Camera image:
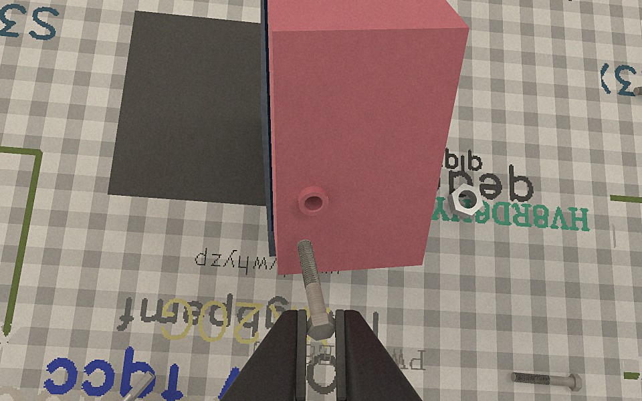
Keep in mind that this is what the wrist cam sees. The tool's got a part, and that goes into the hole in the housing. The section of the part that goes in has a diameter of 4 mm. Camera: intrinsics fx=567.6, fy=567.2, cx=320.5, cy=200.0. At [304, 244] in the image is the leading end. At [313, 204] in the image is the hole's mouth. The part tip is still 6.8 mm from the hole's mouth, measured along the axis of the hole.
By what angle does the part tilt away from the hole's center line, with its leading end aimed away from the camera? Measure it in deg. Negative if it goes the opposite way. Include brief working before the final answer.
If it were straight, the part would be seen about 43° from end-on
It's seen about 45° from end-on
Its tail end leans 45 - 43 = 2° further from the camera, so its leading end points nearer to the camera
=> -2
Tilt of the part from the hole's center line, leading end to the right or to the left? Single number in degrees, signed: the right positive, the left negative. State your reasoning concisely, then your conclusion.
Leading end at [304, 244]
20 mm back along its center line: [316, 303]
If it were straight, that would be at [312, 302]
The difference has a component of 3.1 px to the right
At about 4.24 px/mm, that's 3.1 / 4.24 = 0.7 mm
Its tail end leans asin(0.7 / 20) = 2° that way, so its leading end points to the left
=> -2
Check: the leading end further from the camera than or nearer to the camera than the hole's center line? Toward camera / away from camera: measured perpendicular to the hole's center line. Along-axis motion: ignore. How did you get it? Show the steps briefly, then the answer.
Leading end at [304, 244], hole at [313, 204]
Gap along the axis ≈ 6.8 mm
Pushed straight in, it lands at [301, 227]
Its miss has a component of 21.1 px further from the camera
Scale that way ≈ 2.83 px/mm
Offset = 21.1 / 2.83 = 7.5 mm
=> further
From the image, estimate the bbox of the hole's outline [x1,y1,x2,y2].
[304, 197, 322, 211]
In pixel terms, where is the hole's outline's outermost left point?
[304, 205]
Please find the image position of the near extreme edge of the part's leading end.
[303, 239]
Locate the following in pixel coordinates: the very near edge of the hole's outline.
[312, 197]
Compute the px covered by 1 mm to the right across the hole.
3.8
